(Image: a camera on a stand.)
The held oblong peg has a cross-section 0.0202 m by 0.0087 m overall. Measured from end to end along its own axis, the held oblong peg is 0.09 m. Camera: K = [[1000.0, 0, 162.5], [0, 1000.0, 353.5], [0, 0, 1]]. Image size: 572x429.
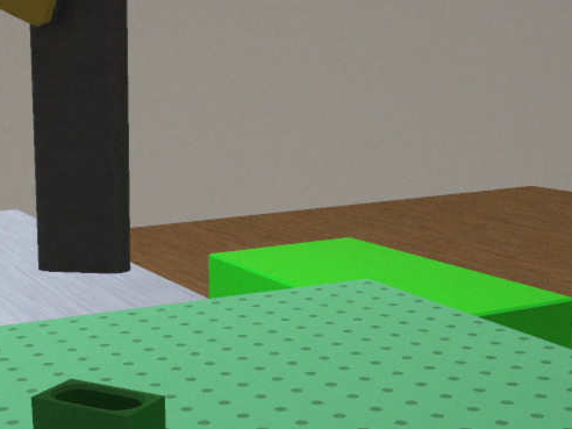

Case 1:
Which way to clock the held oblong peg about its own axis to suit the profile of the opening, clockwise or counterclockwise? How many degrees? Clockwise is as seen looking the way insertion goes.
20 degrees clockwise

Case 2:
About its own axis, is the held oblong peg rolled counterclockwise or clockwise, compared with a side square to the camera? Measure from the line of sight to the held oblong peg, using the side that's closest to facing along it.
Clockwise

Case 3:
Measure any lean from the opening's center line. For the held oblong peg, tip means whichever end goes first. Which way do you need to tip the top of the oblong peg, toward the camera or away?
toward

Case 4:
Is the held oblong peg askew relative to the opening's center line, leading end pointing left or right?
Left

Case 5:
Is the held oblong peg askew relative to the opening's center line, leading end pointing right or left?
Left

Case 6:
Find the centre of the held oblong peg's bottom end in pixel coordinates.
[84, 269]

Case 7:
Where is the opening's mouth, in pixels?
[97, 396]

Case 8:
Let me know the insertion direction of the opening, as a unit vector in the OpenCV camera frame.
[0.03, 0.96, 0.29]

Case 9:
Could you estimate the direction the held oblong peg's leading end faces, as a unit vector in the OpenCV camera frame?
[0.00, 0.97, 0.25]

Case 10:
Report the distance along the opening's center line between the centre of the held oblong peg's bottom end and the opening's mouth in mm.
29.3 mm

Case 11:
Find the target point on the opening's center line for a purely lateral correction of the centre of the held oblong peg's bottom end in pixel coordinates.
[91, 268]

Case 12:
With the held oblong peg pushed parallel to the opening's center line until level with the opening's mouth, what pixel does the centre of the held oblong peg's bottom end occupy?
[91, 398]
